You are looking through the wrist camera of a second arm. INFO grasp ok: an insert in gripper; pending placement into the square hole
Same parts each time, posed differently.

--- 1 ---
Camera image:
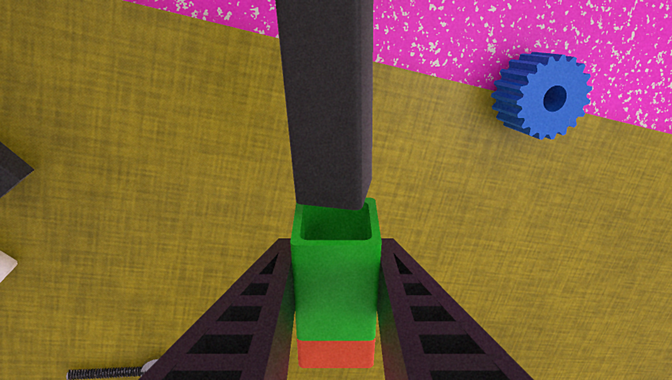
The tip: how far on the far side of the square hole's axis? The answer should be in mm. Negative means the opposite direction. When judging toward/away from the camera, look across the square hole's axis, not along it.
4.3
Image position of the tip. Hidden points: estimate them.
[335, 189]
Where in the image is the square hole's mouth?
[335, 219]

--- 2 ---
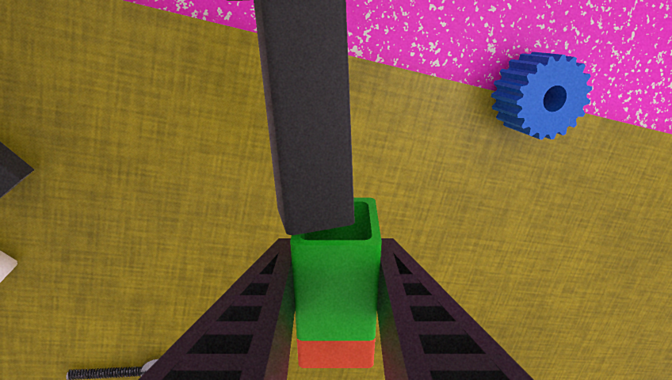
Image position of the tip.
[314, 215]
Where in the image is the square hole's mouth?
[335, 219]

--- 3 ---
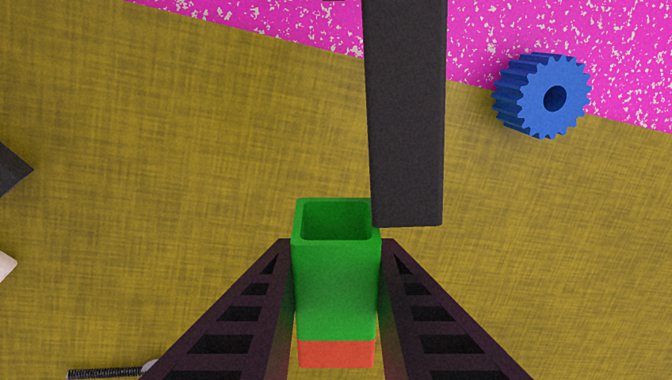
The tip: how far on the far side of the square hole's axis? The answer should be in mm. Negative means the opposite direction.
2.4
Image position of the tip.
[404, 211]
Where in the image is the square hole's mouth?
[335, 219]

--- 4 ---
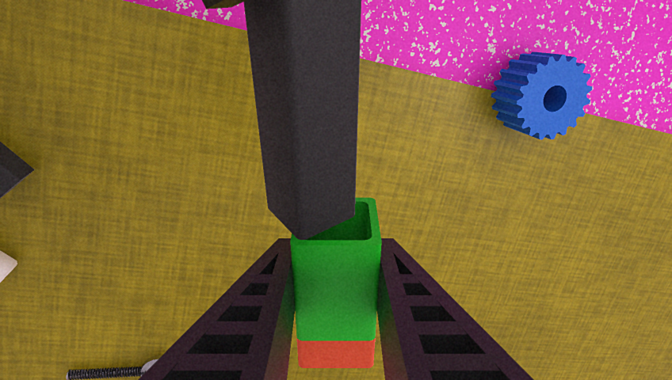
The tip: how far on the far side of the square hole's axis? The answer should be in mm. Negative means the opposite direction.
0.6
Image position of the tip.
[310, 210]
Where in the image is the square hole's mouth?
[335, 219]

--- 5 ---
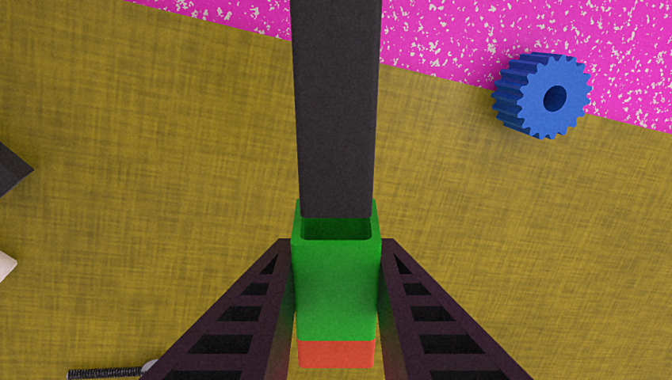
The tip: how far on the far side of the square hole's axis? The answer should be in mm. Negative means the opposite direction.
0.0
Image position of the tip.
[336, 199]
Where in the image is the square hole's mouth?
[335, 219]
